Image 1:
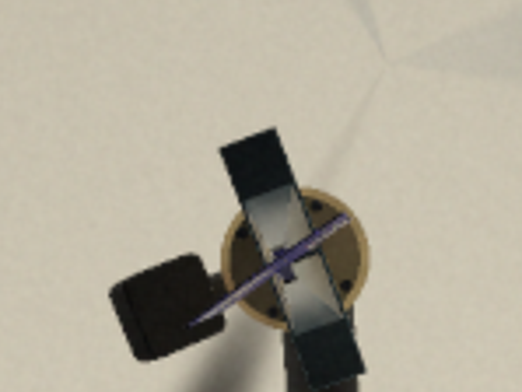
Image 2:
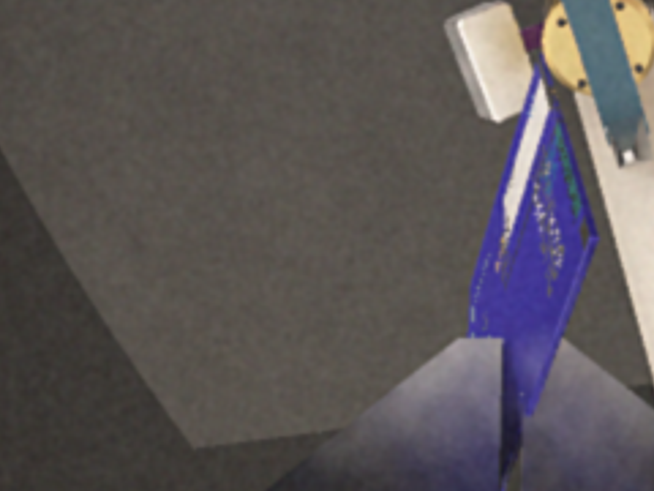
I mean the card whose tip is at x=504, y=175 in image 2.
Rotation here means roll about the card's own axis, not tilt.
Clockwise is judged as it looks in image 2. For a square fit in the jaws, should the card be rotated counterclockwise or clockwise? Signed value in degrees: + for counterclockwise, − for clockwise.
16
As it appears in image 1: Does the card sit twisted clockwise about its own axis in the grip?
No
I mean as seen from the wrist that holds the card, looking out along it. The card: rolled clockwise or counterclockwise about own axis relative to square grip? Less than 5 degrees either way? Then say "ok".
Clockwise
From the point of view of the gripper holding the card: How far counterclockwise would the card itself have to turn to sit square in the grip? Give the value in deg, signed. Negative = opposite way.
16
